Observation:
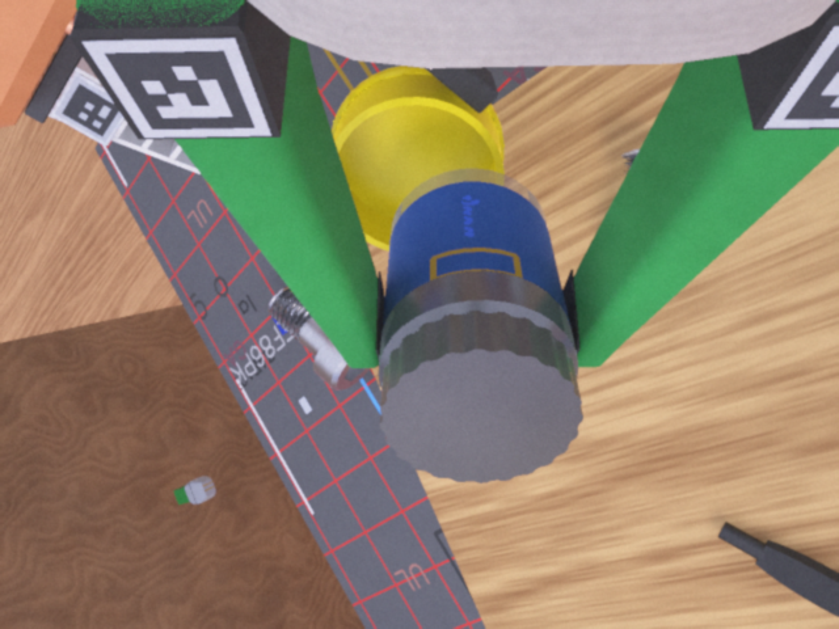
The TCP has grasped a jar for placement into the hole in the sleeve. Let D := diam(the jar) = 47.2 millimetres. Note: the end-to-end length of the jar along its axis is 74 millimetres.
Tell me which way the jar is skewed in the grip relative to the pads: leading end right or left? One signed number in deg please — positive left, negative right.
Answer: 0
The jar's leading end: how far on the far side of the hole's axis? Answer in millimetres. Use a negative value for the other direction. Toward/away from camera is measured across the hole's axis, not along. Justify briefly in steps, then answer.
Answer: Leading end at [468, 234], hole at [415, 182]
Gap along the axis ≈ 25.1 mm
Pushed straight in, it lands at [465, 192]
Its miss has a component of 10.6 px farther from the camera
Scale that way ≈ 2.66 px/mm
Offset = 10.6 / 2.66 = 4.0 mm
=> 4.0
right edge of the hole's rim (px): [496, 181]
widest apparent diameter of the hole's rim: 162 px
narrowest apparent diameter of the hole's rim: 144 px
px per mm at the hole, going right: 3.0
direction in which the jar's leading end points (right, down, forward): [0.02, -0.65, 0.76]
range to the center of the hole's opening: 22.8 cm
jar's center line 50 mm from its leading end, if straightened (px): [475, 346]
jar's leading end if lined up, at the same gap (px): [413, 224]
